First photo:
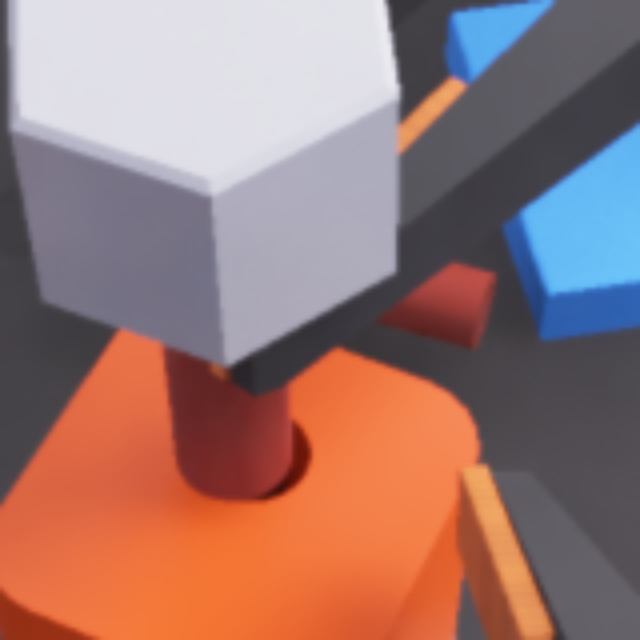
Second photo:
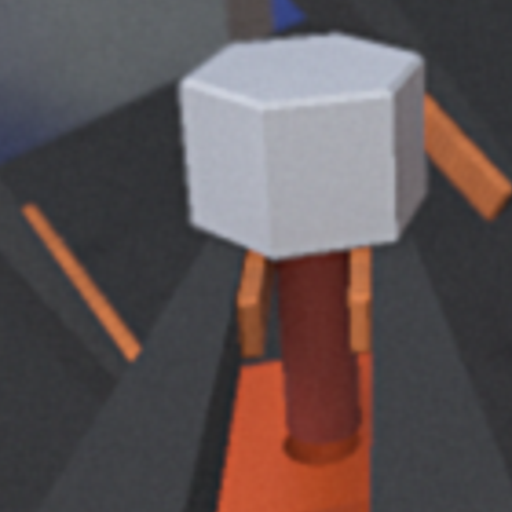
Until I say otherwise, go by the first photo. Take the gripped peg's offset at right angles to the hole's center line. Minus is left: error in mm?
-1 mm
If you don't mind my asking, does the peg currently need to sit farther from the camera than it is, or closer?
farther
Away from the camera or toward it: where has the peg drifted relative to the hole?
Toward it
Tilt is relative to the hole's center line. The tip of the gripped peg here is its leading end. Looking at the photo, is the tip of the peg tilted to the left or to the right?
To the right.
